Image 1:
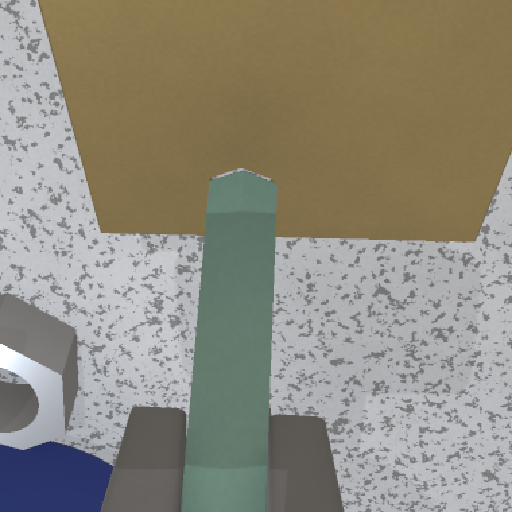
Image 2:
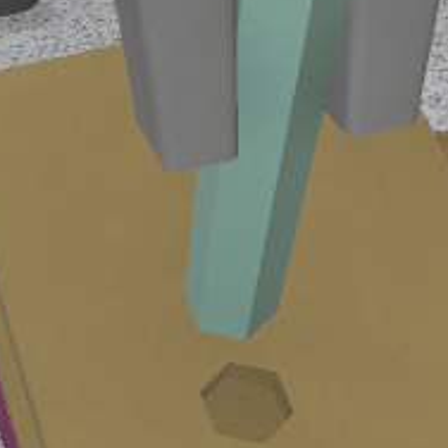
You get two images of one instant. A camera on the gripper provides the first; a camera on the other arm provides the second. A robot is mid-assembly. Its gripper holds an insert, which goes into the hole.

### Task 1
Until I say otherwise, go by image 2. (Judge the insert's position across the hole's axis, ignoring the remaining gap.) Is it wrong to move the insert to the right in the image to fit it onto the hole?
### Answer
No
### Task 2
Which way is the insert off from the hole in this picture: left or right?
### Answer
left
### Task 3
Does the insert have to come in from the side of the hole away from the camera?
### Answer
Yes
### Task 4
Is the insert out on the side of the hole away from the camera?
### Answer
Yes
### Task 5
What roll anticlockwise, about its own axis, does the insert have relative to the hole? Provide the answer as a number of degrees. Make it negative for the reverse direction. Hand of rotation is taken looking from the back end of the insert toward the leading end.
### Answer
-2
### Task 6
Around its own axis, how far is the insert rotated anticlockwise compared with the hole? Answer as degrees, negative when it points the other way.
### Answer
-2
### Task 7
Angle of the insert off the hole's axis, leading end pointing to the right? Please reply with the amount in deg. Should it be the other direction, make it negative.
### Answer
2
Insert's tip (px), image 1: (242, 190)
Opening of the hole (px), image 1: (241, 189)
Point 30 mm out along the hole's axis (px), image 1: (233, 365)
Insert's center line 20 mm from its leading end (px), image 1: (235, 312)
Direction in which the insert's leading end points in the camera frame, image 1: [0.10, -0.83, 0.54]
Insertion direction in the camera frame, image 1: [0.08, -0.85, 0.52]
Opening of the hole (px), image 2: (246, 402)
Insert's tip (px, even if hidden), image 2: (229, 304)
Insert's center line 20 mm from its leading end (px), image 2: (246, 204)
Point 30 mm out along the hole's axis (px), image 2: (284, 267)
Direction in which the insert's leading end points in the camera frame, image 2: [0.05, 0.55, 0.84]
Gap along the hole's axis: 0.68 cm
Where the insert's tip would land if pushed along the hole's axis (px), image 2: (223, 332)
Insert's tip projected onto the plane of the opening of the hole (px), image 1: (244, 152)
